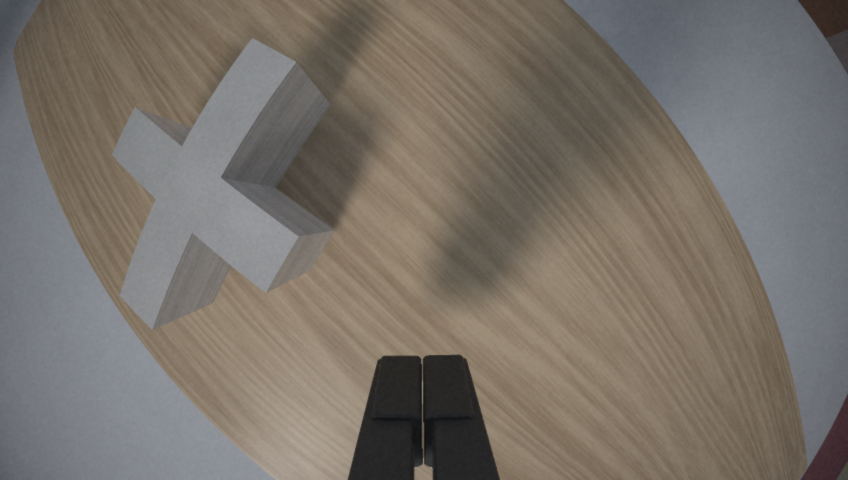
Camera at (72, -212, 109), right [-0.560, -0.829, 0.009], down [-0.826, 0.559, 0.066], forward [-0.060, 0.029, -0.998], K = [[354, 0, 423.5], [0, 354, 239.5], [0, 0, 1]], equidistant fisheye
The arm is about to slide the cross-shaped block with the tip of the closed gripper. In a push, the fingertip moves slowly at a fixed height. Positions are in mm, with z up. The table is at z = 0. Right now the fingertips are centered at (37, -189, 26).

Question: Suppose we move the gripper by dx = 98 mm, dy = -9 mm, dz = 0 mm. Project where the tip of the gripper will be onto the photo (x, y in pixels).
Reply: (248, 57)

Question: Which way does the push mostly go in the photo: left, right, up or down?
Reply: up

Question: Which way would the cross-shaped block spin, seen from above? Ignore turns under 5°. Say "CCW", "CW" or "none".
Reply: CCW
